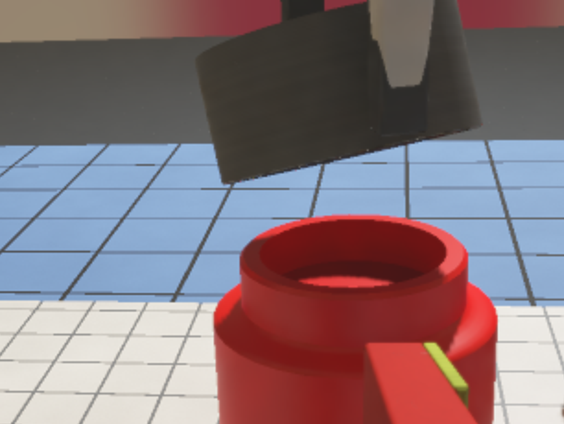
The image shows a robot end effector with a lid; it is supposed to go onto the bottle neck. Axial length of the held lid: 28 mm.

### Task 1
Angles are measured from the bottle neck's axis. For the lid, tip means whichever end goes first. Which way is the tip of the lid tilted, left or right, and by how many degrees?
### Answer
Right, 12 degrees
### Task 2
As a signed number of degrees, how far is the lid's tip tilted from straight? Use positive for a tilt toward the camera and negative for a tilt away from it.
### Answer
+17°
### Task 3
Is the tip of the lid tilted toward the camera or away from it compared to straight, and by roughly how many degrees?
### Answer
Toward the camera, 17°
